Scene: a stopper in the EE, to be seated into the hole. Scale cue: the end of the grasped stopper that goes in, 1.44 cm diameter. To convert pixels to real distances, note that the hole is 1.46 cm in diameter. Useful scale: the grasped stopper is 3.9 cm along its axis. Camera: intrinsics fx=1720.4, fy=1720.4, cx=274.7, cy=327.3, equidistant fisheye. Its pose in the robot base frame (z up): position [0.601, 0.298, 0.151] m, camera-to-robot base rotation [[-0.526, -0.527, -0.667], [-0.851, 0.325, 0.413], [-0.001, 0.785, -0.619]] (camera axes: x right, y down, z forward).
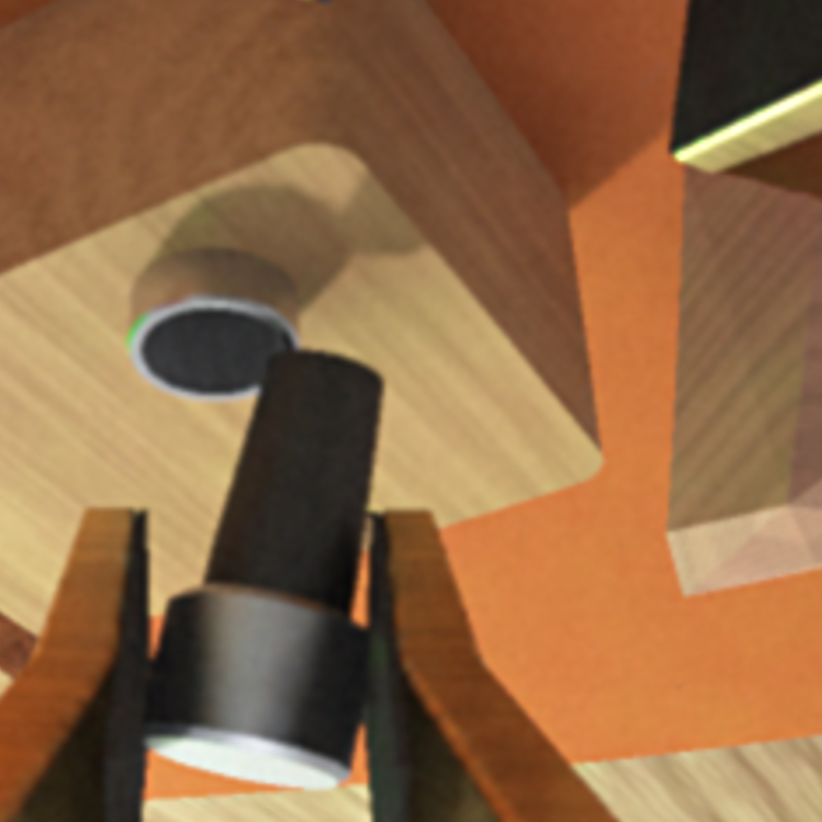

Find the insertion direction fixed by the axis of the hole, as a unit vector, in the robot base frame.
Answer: [0.00, 0.00, -1.00]

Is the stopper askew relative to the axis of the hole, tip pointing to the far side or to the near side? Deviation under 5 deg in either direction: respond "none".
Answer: Near side

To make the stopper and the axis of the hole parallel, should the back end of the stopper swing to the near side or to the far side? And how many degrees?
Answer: 15 deg to the near side

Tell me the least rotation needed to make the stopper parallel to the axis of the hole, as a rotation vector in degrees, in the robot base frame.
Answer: [18, 6, 0]

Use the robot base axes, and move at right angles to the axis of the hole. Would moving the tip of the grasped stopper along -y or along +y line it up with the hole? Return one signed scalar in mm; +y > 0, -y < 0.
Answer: 10.0

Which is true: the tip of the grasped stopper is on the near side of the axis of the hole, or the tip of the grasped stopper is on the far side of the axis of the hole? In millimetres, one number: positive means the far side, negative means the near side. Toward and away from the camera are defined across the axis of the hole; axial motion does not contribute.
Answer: -0.9

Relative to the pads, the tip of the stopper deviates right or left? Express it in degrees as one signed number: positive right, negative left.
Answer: 12

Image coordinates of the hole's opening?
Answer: (213, 352)

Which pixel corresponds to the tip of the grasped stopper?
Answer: (326, 374)

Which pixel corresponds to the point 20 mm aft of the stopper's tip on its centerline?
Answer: (284, 566)

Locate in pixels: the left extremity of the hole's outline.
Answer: (140, 352)

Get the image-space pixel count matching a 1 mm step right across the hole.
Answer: 10.0

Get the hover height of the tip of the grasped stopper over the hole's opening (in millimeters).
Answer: 3.3

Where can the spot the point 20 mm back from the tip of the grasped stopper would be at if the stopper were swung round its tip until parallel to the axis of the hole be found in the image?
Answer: (329, 549)

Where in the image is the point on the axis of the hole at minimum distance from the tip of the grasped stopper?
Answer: (212, 379)

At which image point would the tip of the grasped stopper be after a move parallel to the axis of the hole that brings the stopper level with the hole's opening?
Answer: (325, 347)
